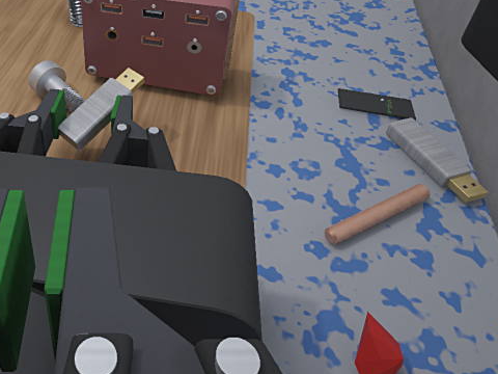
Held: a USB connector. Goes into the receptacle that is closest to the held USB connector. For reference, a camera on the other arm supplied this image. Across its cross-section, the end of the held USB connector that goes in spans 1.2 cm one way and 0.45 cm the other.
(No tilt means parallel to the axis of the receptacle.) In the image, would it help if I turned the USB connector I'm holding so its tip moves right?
No

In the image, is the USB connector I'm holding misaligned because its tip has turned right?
Yes

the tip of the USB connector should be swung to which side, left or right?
left

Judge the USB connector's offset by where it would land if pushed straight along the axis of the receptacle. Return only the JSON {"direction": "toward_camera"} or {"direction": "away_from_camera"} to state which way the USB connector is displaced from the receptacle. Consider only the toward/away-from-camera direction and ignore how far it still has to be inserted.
{"direction": "away_from_camera"}

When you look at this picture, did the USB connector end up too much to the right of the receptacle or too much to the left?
left

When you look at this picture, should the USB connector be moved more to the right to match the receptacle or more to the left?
right

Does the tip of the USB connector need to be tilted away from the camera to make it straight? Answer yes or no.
yes

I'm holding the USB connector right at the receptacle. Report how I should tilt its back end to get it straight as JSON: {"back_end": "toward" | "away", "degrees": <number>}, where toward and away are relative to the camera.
{"back_end": "toward", "degrees": 25}

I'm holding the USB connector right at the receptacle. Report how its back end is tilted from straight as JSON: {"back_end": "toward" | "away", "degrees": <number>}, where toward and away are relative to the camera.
{"back_end": "away", "degrees": 25}
